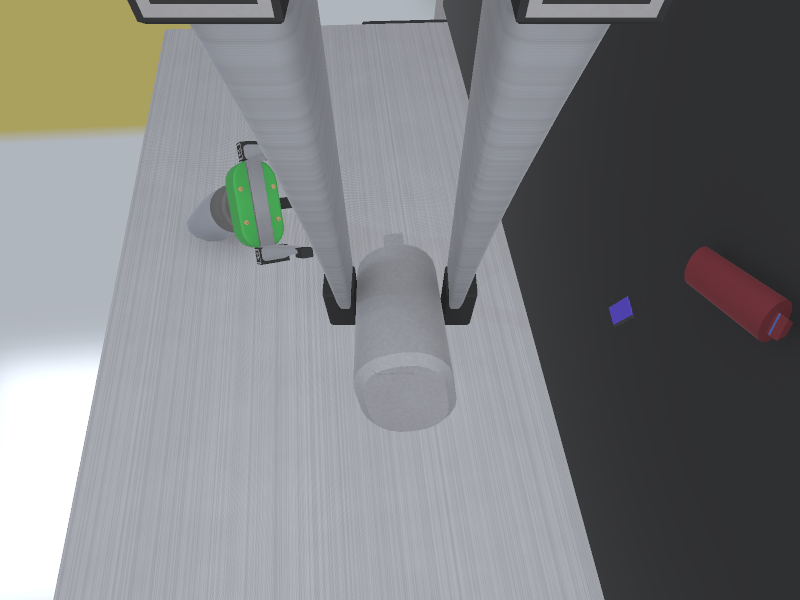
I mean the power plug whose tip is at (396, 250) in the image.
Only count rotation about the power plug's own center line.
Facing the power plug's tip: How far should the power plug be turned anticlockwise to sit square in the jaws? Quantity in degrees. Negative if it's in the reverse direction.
9
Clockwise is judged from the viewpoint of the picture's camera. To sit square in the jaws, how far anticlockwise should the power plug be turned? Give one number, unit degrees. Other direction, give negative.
-9
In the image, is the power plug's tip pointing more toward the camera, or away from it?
away
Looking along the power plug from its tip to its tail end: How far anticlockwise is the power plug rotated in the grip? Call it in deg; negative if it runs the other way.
-9
